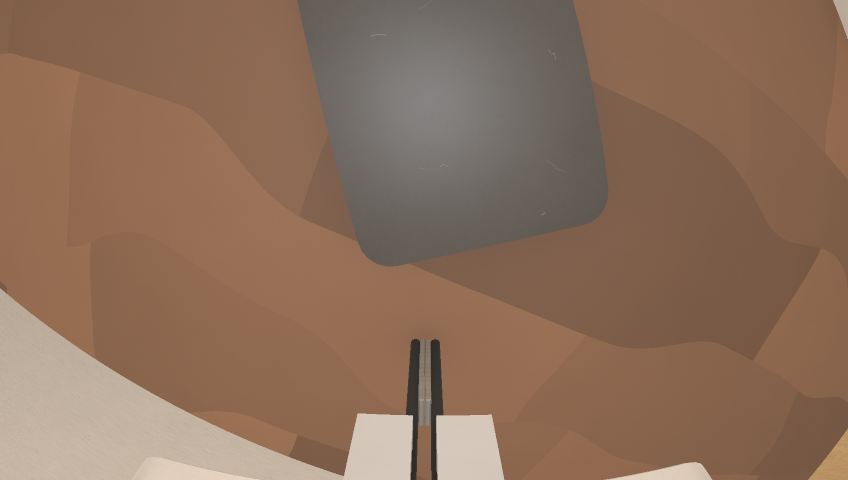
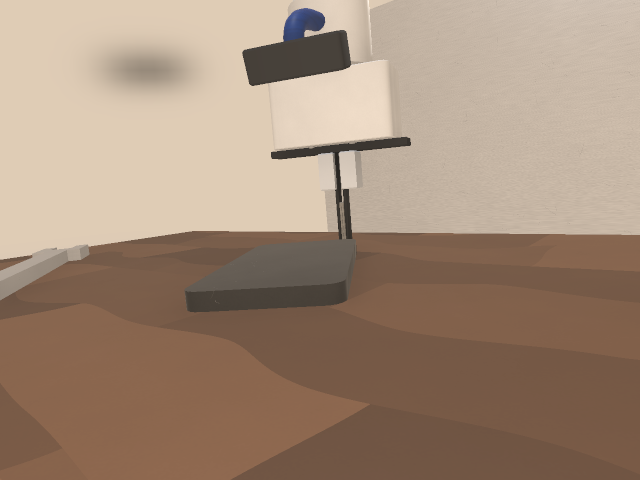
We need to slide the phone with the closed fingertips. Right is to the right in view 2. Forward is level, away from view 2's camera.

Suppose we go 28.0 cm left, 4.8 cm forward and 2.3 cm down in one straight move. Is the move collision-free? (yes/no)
no
